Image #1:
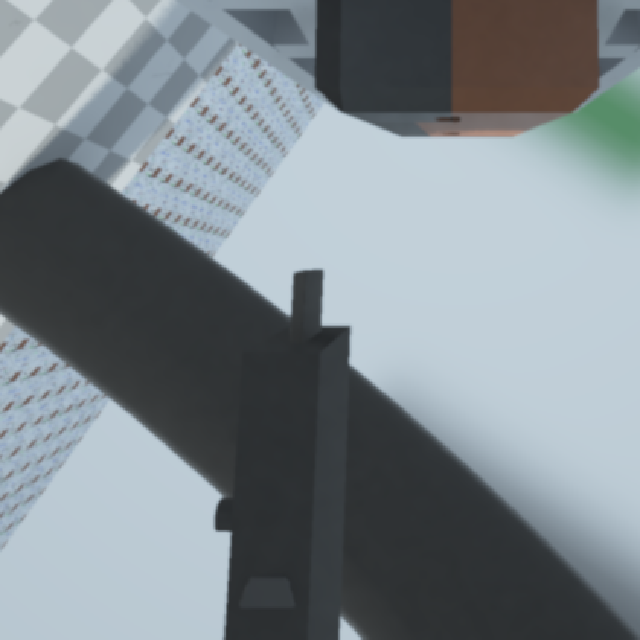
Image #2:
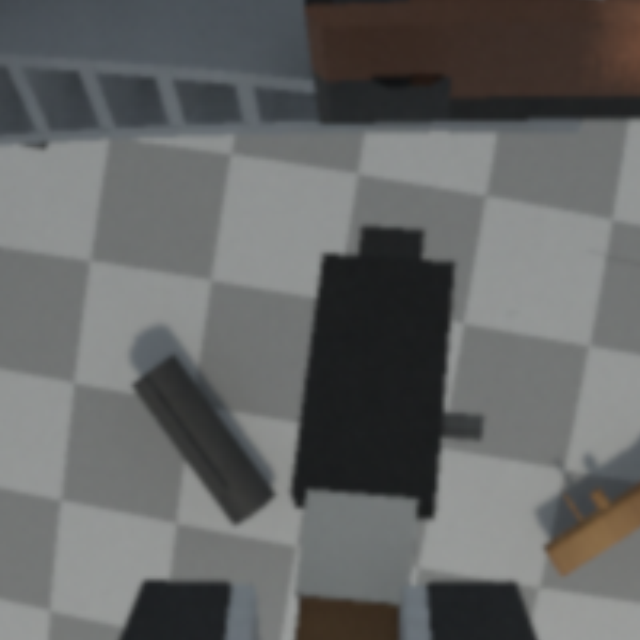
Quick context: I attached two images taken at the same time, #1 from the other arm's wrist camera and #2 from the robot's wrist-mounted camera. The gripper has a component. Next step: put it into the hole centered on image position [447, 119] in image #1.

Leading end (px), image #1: [307, 270]
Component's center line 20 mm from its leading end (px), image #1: [292, 567]
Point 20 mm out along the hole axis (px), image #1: [447, 378]
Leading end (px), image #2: [393, 230]
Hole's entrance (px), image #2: [407, 80]
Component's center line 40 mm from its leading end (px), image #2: [352, 606]
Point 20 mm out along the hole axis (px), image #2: [414, 245]
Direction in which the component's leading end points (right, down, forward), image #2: [0.11, -0.91, 0.39]
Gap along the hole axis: 12 mm
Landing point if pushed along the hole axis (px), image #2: [390, 142]
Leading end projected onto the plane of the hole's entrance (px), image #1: [310, 118]
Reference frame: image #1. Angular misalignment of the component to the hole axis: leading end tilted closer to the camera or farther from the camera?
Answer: Farther
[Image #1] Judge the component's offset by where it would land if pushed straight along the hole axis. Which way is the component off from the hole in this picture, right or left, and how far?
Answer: Left, 11 mm
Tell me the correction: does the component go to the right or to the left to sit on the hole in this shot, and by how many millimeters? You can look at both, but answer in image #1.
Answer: To the right, 11 millimeters
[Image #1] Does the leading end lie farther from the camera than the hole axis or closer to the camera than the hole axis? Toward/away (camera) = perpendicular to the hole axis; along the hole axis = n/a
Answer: Closer
